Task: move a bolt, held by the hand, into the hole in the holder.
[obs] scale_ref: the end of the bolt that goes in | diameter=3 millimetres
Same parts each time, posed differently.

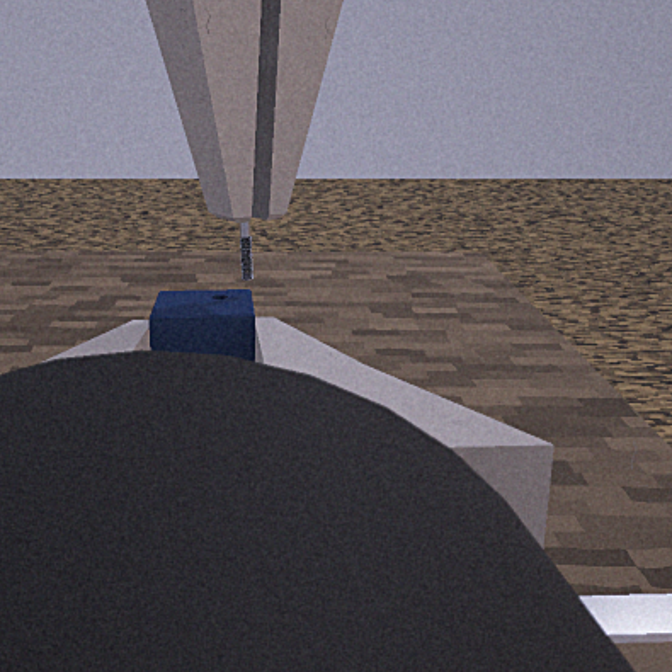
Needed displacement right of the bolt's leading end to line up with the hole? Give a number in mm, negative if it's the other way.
-7
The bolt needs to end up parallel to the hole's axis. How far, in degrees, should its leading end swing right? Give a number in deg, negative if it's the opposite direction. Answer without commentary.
-2
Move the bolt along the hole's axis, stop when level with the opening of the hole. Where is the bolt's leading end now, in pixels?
(247, 295)
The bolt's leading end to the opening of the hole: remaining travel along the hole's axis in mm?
4 mm

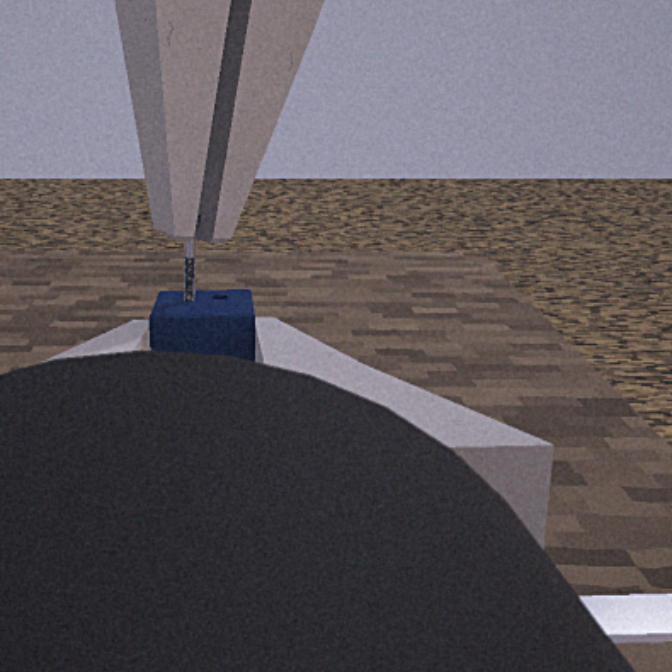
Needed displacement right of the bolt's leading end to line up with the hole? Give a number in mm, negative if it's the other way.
8
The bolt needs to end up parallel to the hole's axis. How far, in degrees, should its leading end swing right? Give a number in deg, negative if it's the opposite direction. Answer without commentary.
3
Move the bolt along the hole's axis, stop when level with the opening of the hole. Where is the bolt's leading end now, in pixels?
(189, 300)
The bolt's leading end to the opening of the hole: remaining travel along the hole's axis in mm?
0 mm

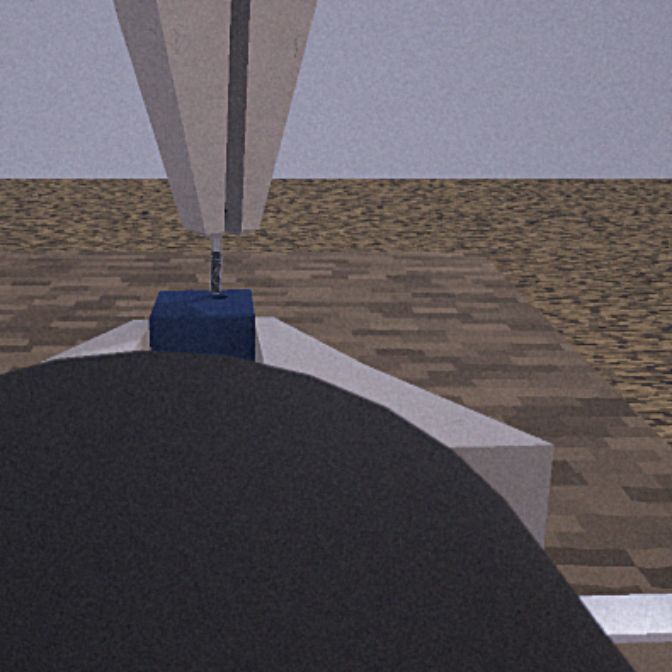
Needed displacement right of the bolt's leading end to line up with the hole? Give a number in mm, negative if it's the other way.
1
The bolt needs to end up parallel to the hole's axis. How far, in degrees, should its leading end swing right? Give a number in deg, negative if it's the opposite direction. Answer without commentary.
3
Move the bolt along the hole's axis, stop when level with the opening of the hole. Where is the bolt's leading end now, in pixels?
(215, 294)
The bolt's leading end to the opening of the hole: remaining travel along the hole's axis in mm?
1 mm

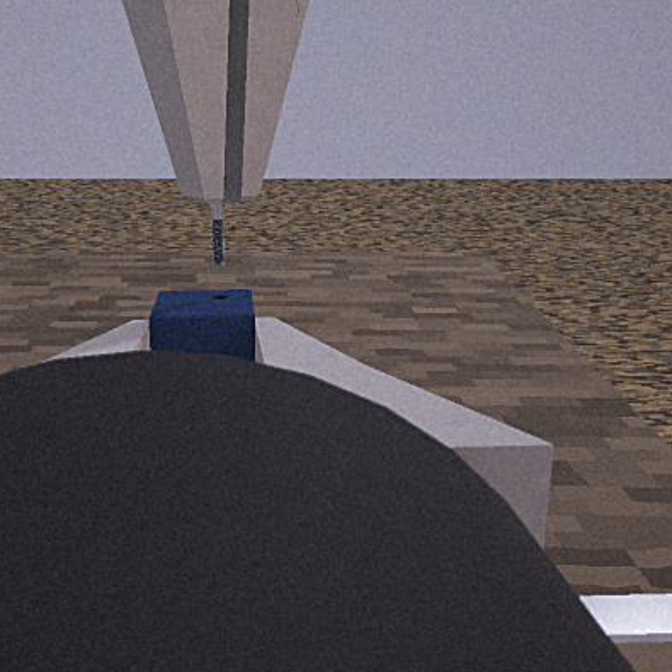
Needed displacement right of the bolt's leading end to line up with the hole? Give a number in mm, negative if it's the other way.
0
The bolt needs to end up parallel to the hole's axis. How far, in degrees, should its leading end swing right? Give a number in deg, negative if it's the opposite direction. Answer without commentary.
0
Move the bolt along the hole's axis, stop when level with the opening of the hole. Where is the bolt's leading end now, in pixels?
(219, 297)
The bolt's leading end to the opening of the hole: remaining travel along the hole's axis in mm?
9 mm

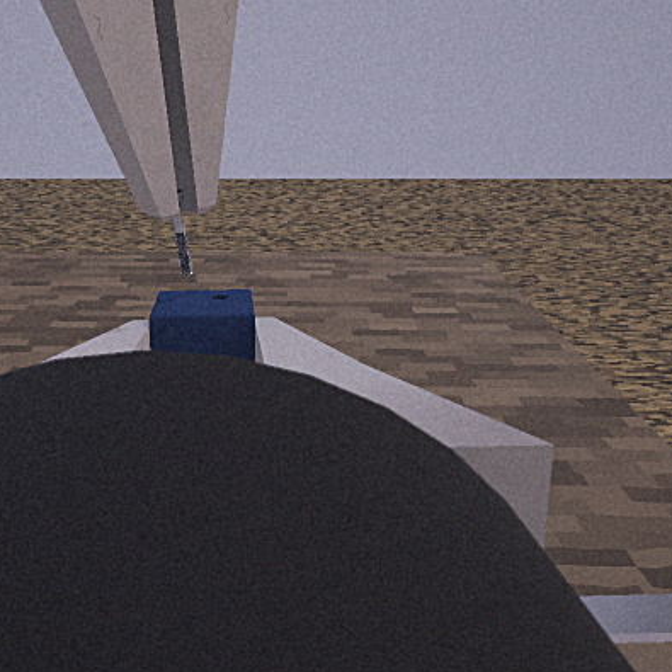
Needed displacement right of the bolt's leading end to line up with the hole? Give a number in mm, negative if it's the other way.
8
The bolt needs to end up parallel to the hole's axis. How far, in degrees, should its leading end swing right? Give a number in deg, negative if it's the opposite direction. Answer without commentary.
-7
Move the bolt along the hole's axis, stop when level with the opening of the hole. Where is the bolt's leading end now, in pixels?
(187, 295)
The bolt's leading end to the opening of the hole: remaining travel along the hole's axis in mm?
6 mm

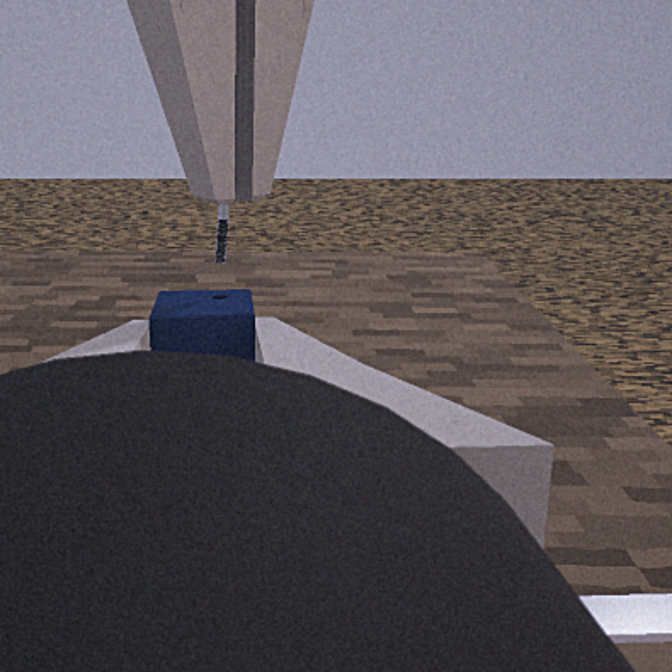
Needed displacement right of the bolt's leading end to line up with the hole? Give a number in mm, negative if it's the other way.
0
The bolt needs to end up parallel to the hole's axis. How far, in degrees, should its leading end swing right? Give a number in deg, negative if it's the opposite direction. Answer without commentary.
6
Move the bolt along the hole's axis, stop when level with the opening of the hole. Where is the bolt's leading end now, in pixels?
(220, 297)
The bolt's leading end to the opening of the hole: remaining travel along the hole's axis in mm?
9 mm
